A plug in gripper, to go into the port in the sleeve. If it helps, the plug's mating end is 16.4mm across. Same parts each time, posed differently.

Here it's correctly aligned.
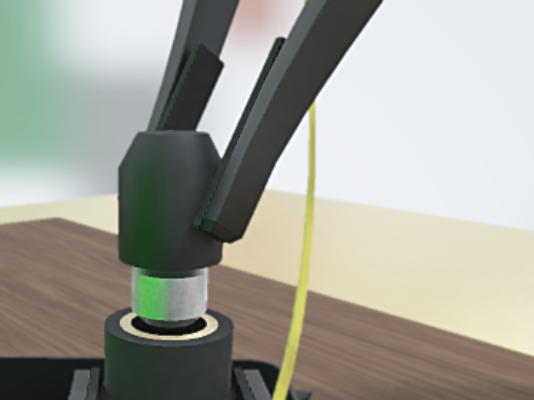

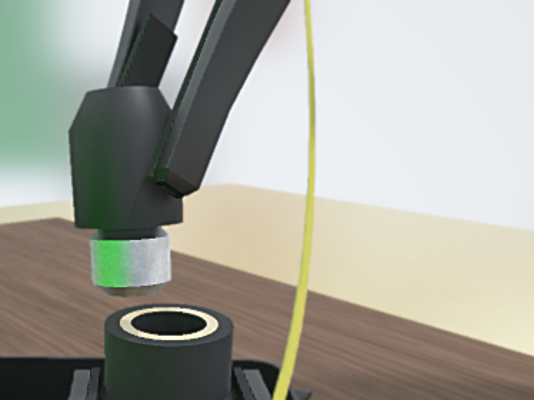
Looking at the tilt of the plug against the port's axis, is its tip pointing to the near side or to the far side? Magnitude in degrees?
7° to the near side

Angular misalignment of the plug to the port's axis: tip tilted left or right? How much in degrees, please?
3° right
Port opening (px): (168, 322)
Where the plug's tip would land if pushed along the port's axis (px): (132, 332)
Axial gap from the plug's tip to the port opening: 9.0 mm
